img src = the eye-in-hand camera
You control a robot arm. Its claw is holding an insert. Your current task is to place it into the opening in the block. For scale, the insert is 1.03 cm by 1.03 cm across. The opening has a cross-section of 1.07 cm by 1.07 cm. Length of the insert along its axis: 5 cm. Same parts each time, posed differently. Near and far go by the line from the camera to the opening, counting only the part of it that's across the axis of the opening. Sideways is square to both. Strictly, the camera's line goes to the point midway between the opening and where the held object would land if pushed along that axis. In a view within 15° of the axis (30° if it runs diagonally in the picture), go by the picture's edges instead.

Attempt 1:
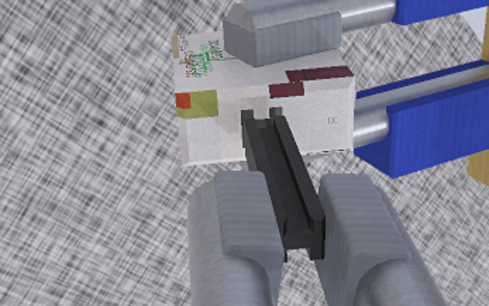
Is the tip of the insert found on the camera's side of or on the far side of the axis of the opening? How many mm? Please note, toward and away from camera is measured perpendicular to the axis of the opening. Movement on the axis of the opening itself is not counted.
0 mm
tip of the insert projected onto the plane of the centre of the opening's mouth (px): (262, 127)
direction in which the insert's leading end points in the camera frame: [-0.03, -0.48, 0.88]

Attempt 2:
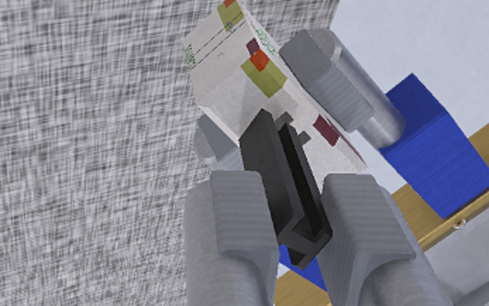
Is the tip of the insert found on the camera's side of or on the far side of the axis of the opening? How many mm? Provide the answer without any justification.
camera's side, 4 mm
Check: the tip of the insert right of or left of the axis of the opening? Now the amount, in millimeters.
left, 3 mm
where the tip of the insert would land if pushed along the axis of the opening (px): (265, 131)
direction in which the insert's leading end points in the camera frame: [-0.02, -0.49, 0.87]

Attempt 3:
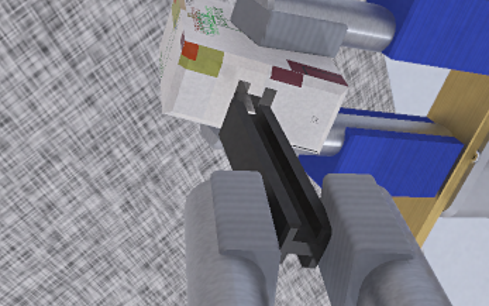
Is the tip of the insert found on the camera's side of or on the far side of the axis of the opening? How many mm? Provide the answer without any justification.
camera's side, 2 mm
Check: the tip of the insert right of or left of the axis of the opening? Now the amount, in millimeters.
left, 3 mm
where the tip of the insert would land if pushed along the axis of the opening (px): (237, 100)
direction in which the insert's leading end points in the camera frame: [-0.16, -0.58, 0.80]

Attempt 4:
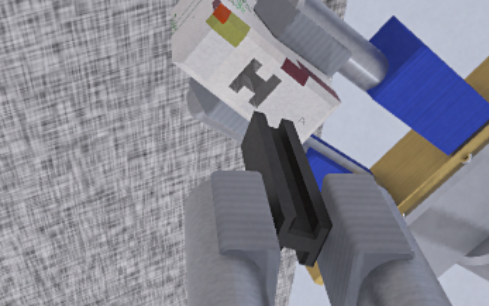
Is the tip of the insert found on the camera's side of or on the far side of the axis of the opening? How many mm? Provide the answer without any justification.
far side, 4 mm
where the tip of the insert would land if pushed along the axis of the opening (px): (255, 98)
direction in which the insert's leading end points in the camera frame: [-0.02, -0.49, 0.87]

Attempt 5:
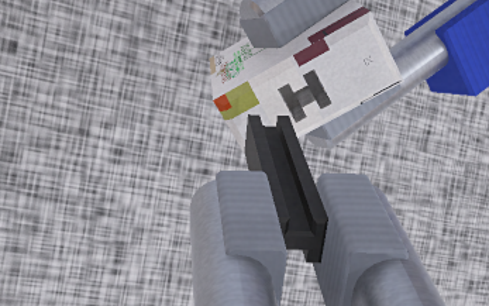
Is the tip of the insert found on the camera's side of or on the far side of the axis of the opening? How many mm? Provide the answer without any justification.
far side, 2 mm
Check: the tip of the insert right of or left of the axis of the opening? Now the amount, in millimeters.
left, 13 mm
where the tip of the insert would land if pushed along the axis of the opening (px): (262, 120)
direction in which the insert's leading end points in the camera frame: [-0.02, -0.49, 0.87]
